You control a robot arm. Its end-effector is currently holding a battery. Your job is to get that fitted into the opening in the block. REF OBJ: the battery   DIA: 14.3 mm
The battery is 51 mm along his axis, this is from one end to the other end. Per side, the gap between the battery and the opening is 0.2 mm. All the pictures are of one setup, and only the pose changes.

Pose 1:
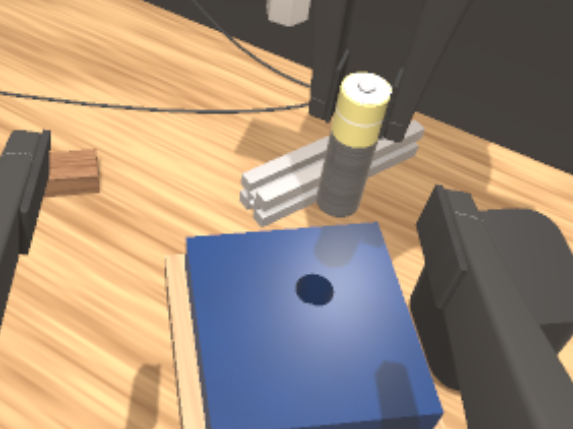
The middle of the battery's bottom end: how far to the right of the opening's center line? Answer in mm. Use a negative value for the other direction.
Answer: 0.0

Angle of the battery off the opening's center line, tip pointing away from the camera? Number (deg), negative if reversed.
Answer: 0
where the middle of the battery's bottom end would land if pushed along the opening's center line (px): [314, 289]

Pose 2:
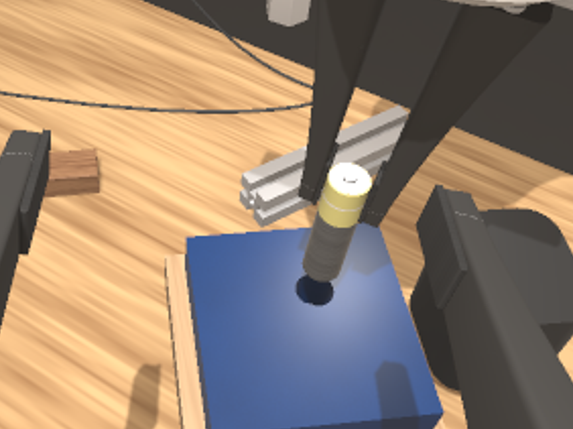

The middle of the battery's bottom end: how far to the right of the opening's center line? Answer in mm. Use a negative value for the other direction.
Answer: 0.2
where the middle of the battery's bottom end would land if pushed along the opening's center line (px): [315, 286]

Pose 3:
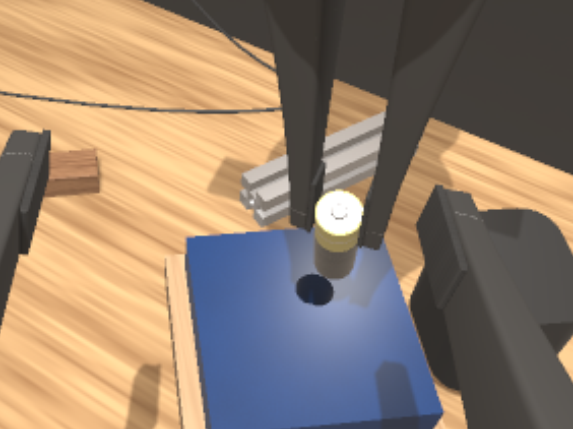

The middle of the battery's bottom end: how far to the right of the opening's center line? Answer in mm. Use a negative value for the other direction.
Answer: 4.0

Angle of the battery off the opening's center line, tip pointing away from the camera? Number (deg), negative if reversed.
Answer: 20
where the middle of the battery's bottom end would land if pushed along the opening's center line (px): [323, 298]

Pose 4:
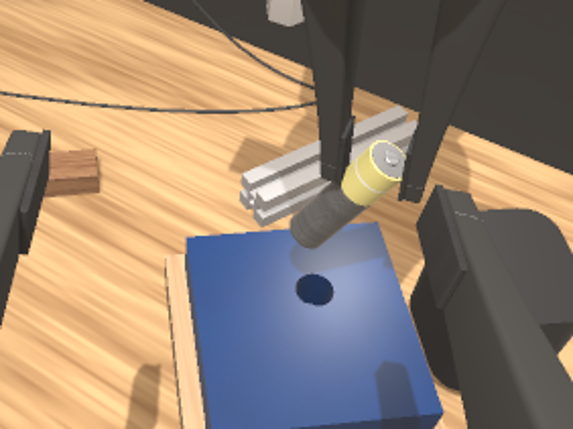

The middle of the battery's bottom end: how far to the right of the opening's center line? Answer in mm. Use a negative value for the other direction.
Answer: -7.9

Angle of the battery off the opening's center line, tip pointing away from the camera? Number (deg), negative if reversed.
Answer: 2
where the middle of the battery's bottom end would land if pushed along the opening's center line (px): [295, 279]

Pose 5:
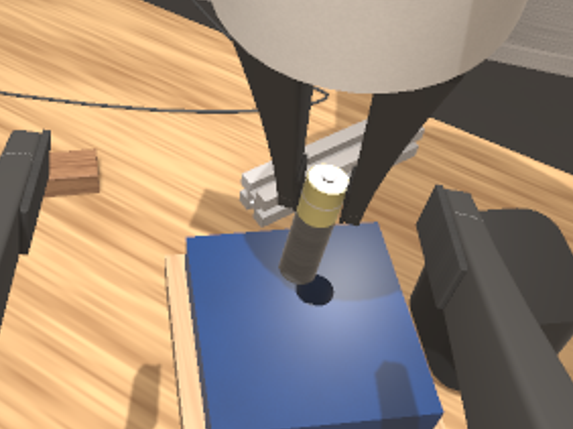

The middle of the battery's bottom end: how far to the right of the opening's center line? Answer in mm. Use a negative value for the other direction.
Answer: -8.1

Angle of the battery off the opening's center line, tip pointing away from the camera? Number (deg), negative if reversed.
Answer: -4
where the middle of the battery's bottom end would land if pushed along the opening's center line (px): [294, 281]
